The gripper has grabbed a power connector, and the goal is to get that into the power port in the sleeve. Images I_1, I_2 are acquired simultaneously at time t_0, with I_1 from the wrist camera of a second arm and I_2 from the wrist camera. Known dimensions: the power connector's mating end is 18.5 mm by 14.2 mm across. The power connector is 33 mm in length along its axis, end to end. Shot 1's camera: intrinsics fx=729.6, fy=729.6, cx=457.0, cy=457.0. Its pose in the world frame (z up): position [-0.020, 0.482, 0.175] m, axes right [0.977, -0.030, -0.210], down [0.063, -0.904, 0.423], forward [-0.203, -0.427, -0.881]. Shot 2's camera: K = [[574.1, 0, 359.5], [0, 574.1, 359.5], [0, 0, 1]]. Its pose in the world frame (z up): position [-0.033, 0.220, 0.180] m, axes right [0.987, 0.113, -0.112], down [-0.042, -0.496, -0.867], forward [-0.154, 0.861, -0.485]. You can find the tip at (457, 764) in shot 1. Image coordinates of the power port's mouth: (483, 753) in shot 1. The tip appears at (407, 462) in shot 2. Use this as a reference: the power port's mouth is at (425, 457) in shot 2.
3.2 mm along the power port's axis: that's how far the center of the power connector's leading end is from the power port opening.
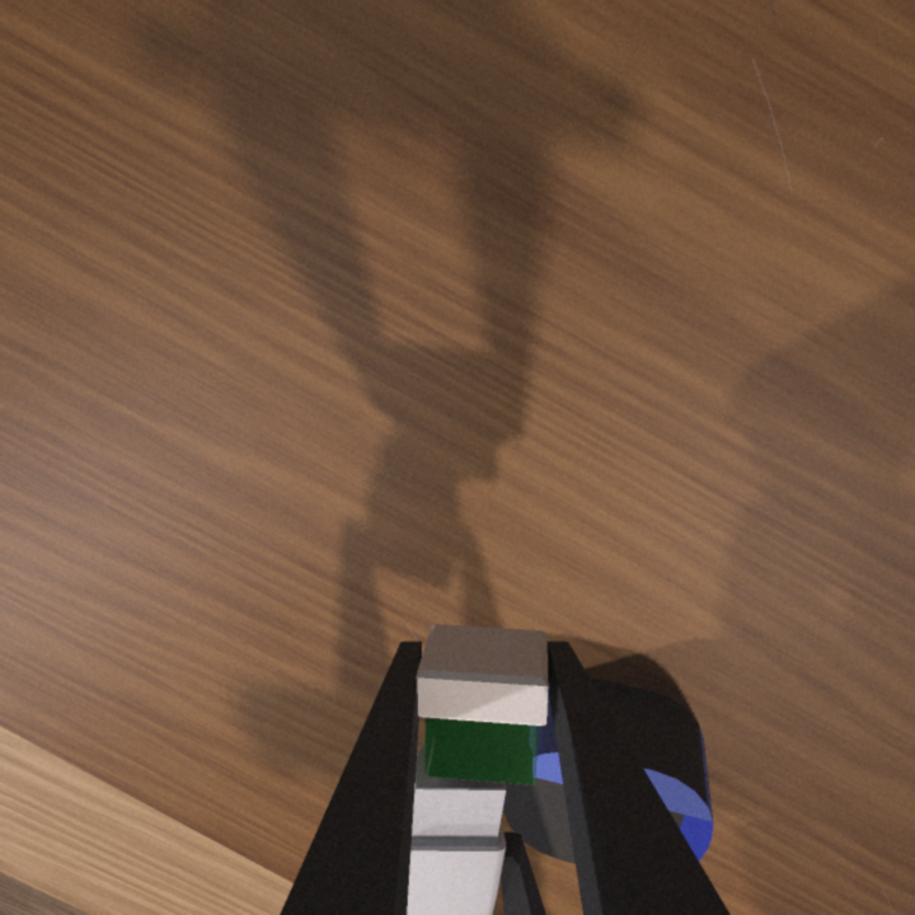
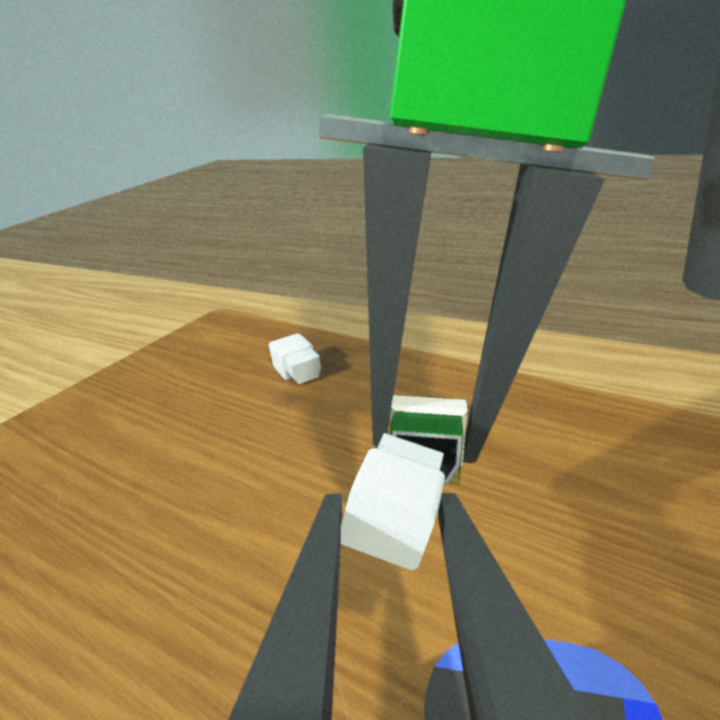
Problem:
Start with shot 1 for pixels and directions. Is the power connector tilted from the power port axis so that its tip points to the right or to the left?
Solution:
right
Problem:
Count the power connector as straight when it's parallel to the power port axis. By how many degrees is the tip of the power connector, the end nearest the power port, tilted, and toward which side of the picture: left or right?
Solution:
7° to the right
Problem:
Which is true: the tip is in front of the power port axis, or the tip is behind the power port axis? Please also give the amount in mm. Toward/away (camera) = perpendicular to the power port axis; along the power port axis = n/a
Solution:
0.7 mm behind
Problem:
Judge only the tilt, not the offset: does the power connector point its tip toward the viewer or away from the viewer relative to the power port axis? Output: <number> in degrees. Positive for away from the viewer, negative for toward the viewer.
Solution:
-3
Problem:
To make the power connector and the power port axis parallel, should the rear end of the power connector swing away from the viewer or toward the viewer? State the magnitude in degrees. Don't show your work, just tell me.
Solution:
3° toward
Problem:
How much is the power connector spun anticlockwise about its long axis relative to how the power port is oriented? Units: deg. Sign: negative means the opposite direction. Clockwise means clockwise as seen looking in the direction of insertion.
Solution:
-13
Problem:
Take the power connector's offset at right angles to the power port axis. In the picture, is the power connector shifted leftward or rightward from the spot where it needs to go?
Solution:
It's shifted leftward.
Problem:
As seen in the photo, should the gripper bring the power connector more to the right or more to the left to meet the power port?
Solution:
It should bring it more to the right.
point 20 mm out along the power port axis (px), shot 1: (481, 833)
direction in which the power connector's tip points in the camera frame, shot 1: [0.12, -0.95, -0.30]
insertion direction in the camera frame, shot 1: [0.01, -0.97, -0.26]
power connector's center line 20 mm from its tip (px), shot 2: (394, 499)
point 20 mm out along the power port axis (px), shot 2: (423, 492)
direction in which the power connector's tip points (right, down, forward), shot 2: [0.25, -0.35, 0.90]
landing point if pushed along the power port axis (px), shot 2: (408, 457)
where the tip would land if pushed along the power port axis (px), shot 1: (457, 750)
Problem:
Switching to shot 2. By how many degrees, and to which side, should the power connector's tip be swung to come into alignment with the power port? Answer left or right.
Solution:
7 degrees, left
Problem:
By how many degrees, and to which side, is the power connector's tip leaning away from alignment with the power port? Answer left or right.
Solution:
7 degrees, right
